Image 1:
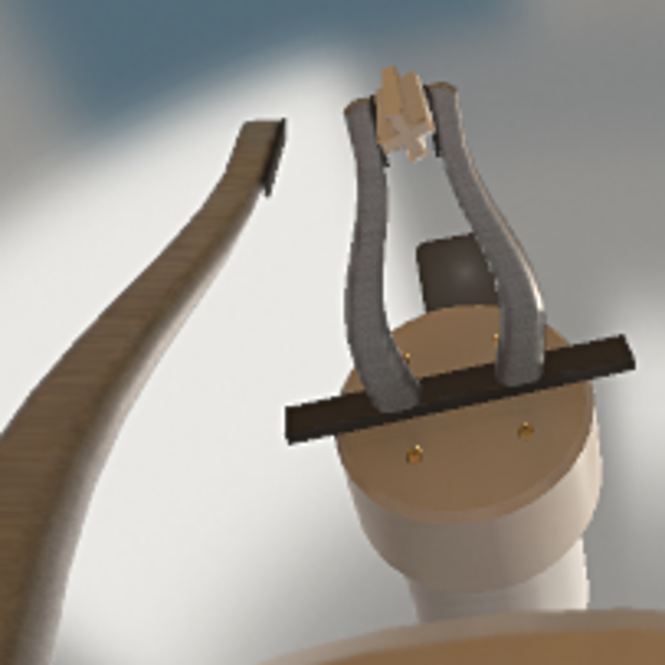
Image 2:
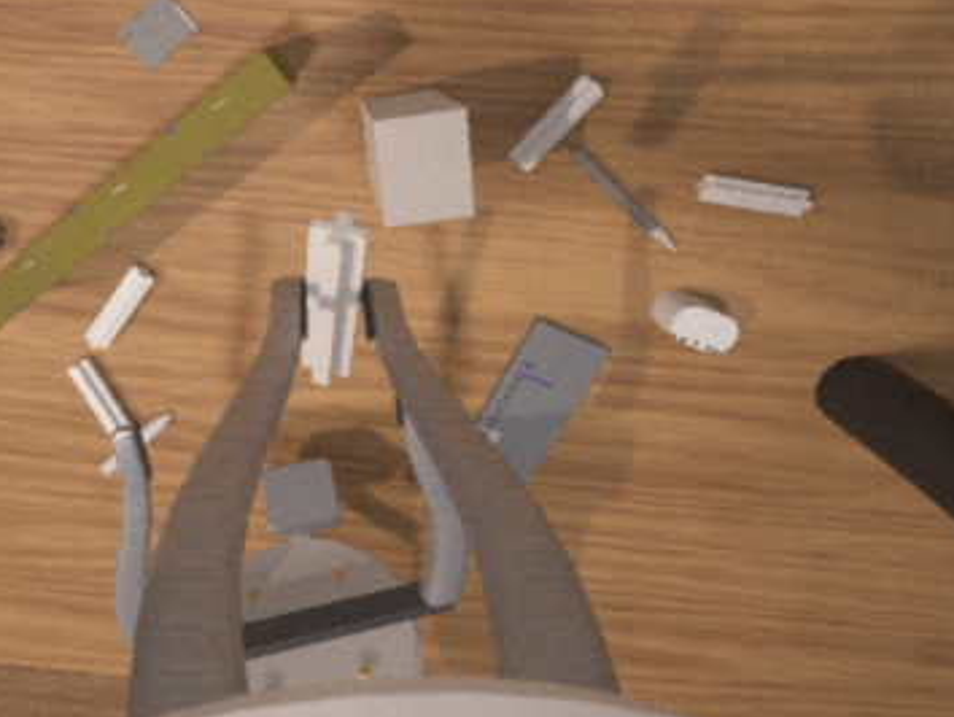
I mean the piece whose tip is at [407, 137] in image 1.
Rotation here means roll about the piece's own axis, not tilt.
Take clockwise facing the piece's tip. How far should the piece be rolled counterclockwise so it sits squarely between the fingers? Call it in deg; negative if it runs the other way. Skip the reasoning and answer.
-18

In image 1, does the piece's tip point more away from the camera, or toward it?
Toward

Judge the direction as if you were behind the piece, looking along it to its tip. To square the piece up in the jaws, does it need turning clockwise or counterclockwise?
Counterclockwise

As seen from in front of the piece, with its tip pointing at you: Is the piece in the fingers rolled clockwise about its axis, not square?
No
